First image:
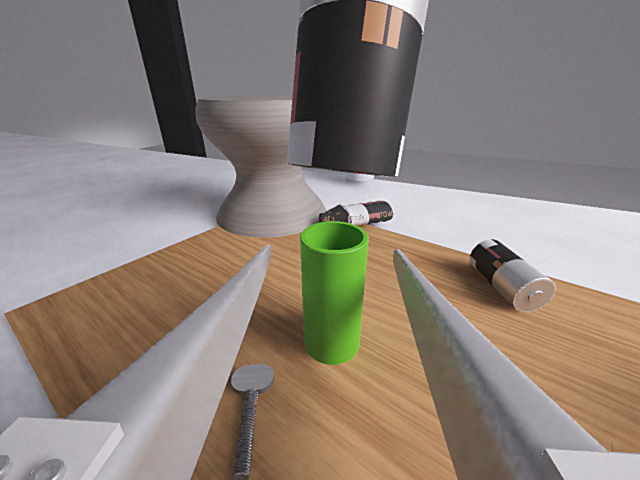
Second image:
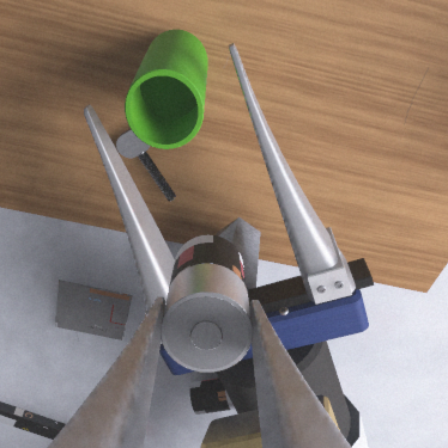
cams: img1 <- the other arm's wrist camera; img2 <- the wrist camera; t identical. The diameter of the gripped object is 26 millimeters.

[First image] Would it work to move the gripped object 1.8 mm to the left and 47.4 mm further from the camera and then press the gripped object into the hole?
Not yet. Tilt the gripped object's tail end 6 degrees to the left and 14 degrees nearer to the camera, pivoting on its tip. Then make that move, and push it straight in.
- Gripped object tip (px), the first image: x=341, y=171
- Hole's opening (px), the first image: x=334, y=235
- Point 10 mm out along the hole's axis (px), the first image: x=334, y=214
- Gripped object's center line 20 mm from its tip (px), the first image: x=353, y=78
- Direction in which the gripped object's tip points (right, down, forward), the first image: [-0.11, 0.96, 0.25]
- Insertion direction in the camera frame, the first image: [0.00, 0.88, 0.47]
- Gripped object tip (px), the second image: x=208, y=267
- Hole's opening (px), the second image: x=164, y=111
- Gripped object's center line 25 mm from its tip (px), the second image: x=207, y=296
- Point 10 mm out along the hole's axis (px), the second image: x=161, y=121
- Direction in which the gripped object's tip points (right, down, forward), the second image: [0.05, -0.41, 0.91]
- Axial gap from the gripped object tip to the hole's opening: 41.6 mm
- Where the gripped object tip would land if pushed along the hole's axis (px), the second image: x=210, y=210
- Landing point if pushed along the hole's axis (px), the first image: x=337, y=306
